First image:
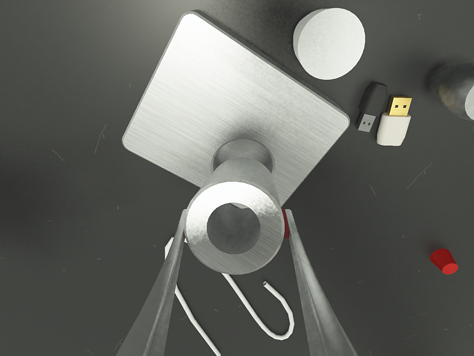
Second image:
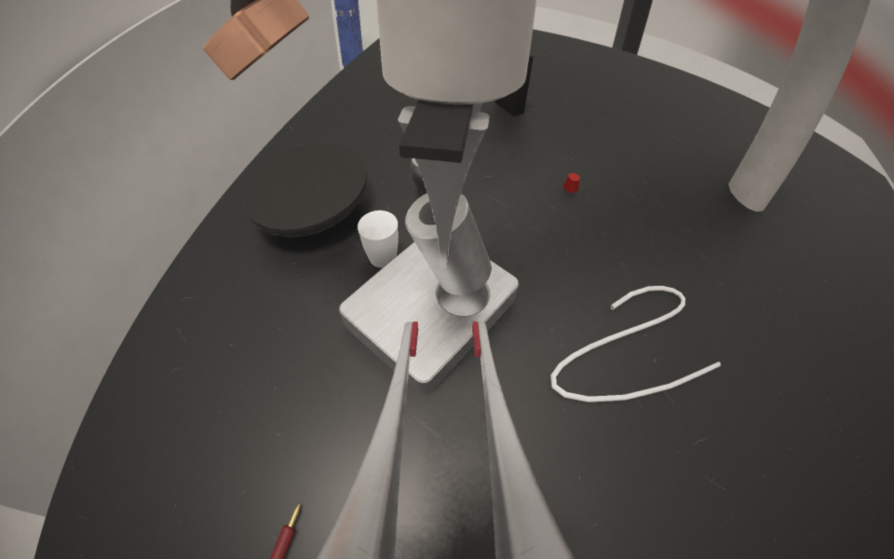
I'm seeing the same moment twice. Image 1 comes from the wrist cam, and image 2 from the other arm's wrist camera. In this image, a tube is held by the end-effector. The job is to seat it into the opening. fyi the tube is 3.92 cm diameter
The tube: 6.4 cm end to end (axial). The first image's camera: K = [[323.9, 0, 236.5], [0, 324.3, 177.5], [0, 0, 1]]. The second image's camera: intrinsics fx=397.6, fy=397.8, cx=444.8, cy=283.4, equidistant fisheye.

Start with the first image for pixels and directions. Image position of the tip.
(241,191)

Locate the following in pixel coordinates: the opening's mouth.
(242,168)

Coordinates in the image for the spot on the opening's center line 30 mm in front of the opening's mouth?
(243,192)

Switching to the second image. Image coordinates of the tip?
(464,271)

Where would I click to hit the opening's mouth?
(462,292)

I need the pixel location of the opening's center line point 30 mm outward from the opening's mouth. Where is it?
(465,269)

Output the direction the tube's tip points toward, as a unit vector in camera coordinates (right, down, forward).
[0.30, 0.52, 0.80]

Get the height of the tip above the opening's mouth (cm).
2.92 cm

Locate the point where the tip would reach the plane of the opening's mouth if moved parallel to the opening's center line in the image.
(462,293)

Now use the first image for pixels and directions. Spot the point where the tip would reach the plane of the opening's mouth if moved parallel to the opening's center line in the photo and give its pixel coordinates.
(241,167)

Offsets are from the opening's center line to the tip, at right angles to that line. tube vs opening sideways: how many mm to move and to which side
1.1 mm, right

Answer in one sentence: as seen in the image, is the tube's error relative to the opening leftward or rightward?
Its error is leftward.

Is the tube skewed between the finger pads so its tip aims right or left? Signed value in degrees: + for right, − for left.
4

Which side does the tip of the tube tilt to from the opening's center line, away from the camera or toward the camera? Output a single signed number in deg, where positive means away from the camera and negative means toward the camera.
19

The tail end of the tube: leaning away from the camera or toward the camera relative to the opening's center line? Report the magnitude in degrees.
Toward, 19°

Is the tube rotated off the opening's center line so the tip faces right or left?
Right

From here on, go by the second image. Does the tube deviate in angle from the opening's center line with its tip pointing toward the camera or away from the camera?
Away

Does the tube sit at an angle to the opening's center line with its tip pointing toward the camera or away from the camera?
Away
